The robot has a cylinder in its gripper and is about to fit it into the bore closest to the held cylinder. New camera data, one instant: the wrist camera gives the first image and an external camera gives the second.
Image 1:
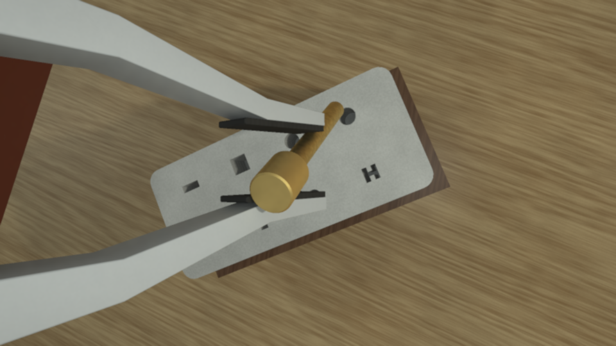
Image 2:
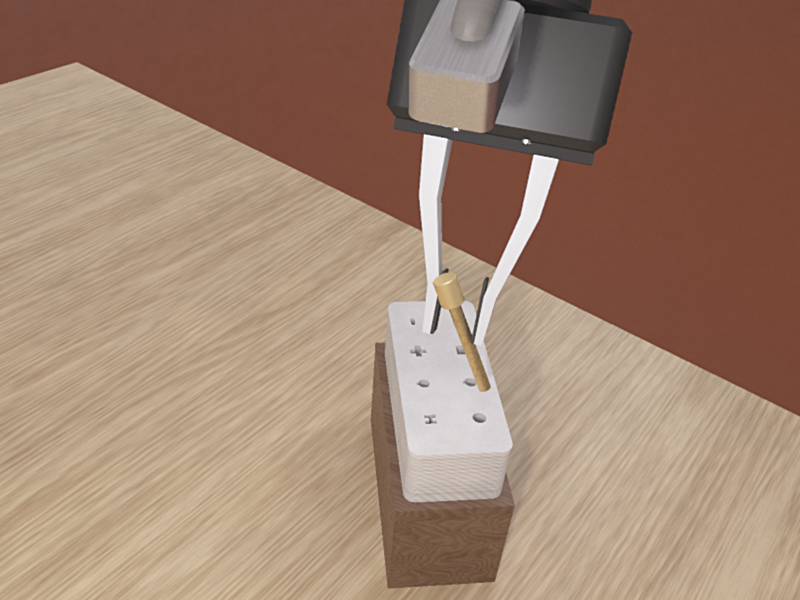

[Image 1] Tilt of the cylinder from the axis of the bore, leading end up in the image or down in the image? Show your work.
Leading end at (335, 109)
50 mm back along its center line: (294, 163)
If it were straight, that would be at (302, 86)
The difference has a component of 75.1 px down in the image
At about 3.37 px/mm, that's 75.1 / 3.37 = 22.3 mm
Its rear end leans asin(22.3 / 50) = 26° that way, so its leading end points up in the image
Answer: up
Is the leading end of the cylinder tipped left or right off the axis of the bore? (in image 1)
right
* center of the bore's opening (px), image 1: (346, 116)
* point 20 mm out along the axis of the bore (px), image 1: (338, 110)
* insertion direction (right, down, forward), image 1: [0.23, 0.00, 0.97]
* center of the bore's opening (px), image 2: (479, 417)
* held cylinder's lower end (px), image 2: (484, 388)
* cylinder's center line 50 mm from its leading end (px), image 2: (455, 310)
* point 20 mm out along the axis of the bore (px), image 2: (484, 392)
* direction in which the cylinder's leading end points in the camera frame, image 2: [0.34, 0.84, 0.41]
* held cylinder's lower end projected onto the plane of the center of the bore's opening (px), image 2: (479, 416)
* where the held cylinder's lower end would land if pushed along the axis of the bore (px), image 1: (345, 116)
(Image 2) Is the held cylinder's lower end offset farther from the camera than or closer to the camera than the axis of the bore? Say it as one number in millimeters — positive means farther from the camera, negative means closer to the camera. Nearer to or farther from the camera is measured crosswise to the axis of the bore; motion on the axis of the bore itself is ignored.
0.8
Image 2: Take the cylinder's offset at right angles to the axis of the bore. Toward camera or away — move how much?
0.8 mm toward the camera.
